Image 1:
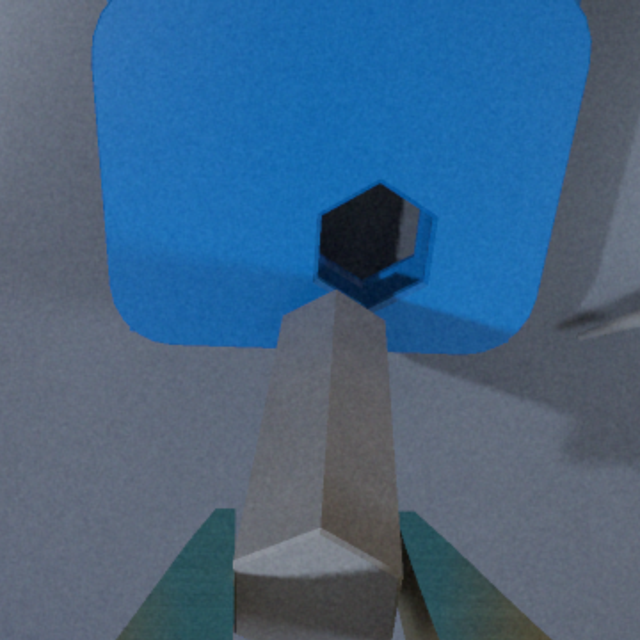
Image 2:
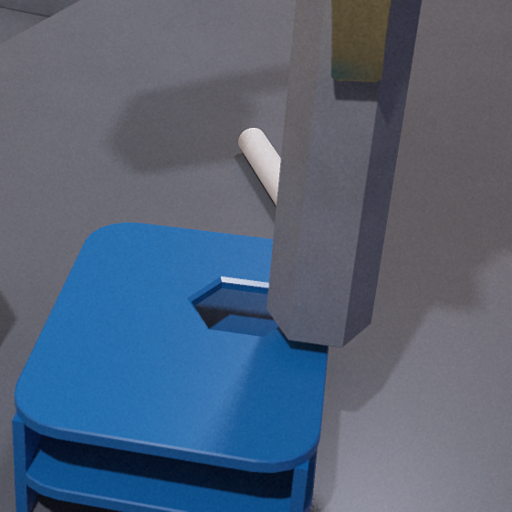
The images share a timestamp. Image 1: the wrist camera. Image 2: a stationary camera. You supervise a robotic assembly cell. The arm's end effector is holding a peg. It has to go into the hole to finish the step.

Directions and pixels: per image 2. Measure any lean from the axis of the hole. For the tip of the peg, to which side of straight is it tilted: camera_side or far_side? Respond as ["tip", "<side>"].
["tip", "far_side"]

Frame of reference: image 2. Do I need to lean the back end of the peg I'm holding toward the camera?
No.

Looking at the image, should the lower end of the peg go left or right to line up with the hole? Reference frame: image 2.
Left

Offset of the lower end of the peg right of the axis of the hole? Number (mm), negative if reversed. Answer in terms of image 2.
+20

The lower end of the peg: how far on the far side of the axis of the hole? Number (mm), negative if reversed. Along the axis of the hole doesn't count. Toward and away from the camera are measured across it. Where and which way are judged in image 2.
-9

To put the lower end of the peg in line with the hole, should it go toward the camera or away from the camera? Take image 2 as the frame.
Away
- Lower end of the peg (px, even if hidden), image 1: (331, 344)
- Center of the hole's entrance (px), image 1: (373, 250)
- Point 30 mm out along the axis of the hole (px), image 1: (384, 297)
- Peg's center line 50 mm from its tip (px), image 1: (324, 453)
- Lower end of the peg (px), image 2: (318, 317)
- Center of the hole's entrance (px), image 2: (241, 305)
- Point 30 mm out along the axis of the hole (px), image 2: (249, 208)
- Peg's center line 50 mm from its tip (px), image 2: (339, 148)
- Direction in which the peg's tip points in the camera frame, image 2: [0.01, 0.86, 0.51]
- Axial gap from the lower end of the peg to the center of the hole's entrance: 5 mm
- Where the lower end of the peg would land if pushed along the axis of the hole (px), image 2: (316, 332)
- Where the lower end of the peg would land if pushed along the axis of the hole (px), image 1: (331, 337)
